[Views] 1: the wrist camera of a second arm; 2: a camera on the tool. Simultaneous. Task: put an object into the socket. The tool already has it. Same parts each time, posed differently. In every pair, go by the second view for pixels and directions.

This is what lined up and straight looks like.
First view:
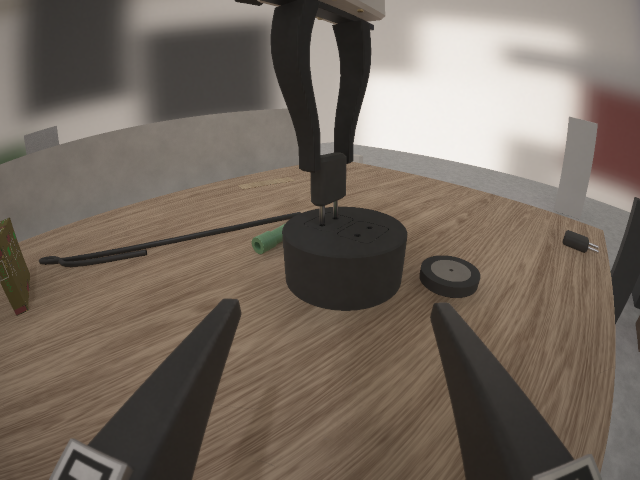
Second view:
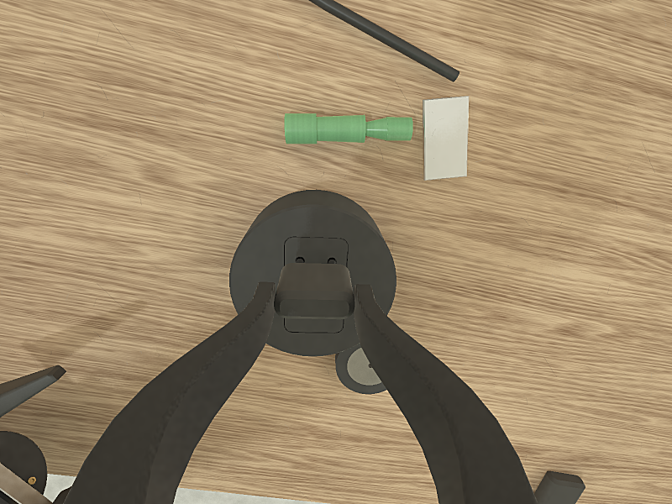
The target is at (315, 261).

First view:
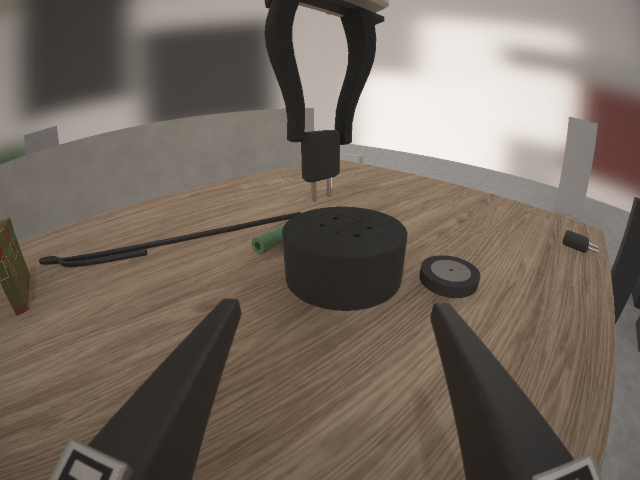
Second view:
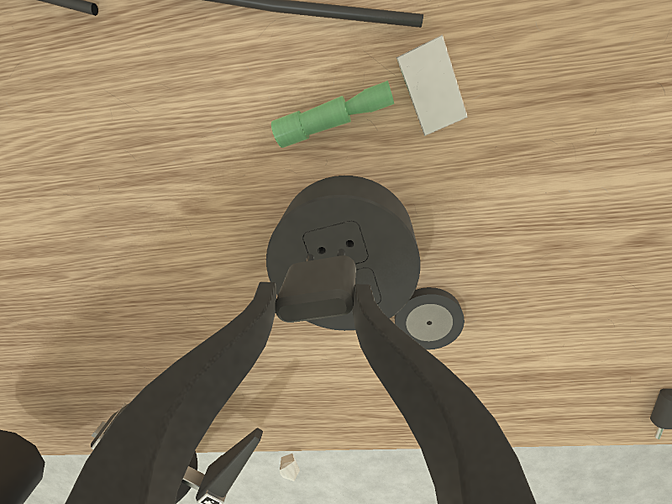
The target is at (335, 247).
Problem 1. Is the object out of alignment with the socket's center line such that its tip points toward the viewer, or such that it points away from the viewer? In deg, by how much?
0°
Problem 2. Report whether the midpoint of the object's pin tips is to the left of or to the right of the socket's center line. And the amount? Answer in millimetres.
left, 5 mm
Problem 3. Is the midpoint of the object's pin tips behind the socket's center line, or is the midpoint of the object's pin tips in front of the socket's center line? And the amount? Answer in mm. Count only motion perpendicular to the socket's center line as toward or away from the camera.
in front, 4 mm
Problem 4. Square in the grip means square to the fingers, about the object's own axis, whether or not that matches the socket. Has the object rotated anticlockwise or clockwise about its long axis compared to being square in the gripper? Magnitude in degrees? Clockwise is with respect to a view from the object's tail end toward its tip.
anticlockwise, 16°
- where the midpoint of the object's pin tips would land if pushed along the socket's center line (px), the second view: (329, 240)
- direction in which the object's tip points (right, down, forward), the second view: [0.08, -0.43, 0.90]

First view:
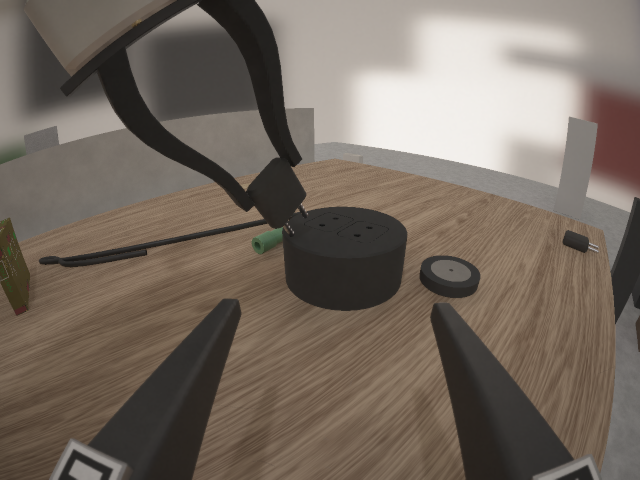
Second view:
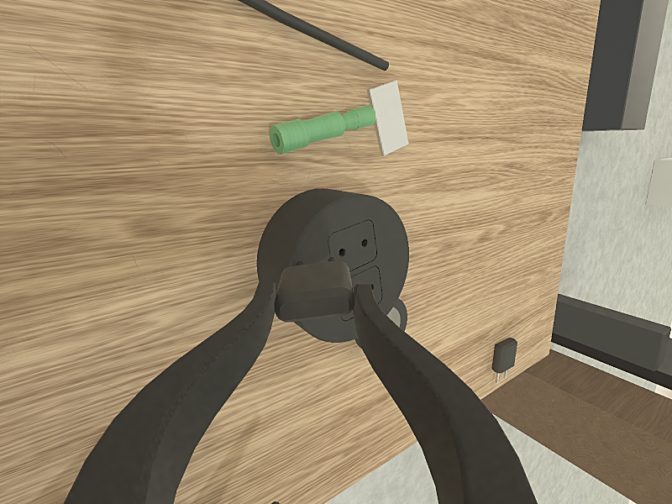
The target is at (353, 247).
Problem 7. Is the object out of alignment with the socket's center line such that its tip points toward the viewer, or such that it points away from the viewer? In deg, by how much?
away, 28°
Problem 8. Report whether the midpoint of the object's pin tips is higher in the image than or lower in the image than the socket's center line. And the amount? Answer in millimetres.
lower, 17 mm
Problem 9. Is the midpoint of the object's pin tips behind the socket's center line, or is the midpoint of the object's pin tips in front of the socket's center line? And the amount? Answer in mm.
in front, 29 mm
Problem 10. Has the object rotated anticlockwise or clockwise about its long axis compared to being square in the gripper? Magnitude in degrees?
anticlockwise, 10°
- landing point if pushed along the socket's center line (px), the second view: (310, 259)
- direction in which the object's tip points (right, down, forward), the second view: [-0.05, -0.33, 0.94]
